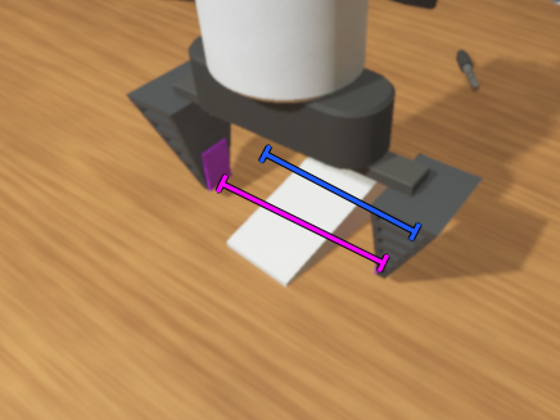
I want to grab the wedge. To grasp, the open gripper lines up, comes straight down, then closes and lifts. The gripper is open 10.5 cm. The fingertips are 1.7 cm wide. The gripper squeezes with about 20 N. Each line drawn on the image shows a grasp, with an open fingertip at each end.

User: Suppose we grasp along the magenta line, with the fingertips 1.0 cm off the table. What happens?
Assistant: It's held firmly, and lifts cleanly.
